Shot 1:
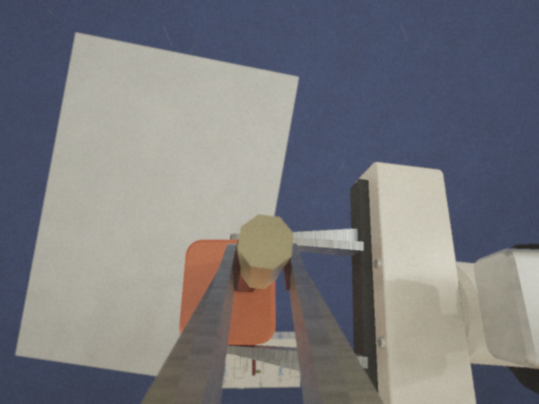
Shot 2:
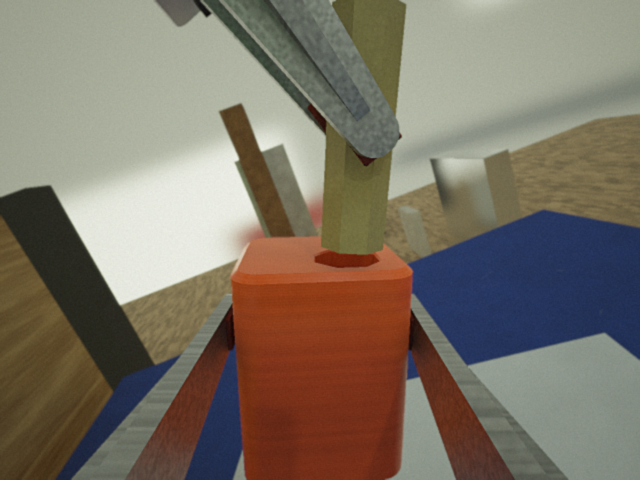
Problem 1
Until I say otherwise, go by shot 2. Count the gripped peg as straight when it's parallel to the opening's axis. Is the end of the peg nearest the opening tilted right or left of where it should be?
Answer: left
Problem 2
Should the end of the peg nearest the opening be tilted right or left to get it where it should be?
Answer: right
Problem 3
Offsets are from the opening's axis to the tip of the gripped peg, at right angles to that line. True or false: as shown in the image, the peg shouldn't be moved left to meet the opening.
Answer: False
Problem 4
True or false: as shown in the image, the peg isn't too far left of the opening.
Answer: True
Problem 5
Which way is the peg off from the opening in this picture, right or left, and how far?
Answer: Right, 1.1 mm
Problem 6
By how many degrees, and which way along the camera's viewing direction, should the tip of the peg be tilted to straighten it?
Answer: 2° toward the camera
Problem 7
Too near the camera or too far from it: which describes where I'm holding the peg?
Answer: Too near the camera.
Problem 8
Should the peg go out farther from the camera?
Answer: Yes
